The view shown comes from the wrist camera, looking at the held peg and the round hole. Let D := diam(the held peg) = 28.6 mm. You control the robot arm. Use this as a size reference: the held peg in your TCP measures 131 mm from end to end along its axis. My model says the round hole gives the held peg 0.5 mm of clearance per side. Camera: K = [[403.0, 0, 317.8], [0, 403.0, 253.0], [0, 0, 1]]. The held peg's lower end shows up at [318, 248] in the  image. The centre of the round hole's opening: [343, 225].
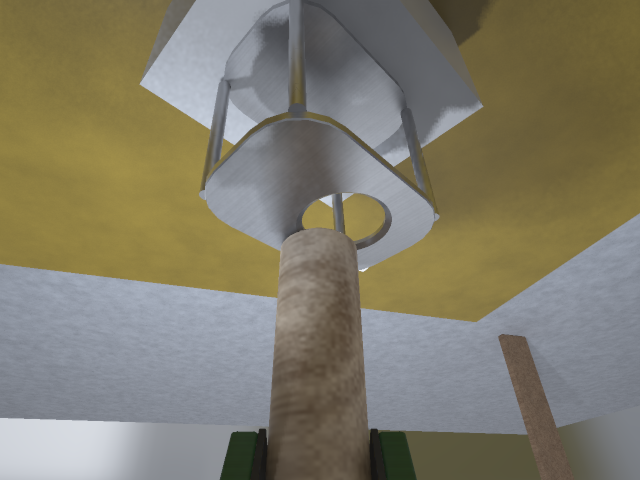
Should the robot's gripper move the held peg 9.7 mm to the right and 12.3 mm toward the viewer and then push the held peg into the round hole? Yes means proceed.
No. Tilt the held peg's rear end 2.1° to the right, pivoting on its tip. Then make that move, and push it straight in.
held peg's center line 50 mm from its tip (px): [318, 381]
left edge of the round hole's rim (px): [302, 227]
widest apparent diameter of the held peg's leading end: 67 px
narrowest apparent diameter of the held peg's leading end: 38 px
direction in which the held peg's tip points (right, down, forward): [0.00, -0.83, 0.56]
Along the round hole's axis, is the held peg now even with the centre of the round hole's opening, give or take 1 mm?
yes
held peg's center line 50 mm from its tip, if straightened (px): [324, 381]
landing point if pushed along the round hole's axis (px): [318, 246]
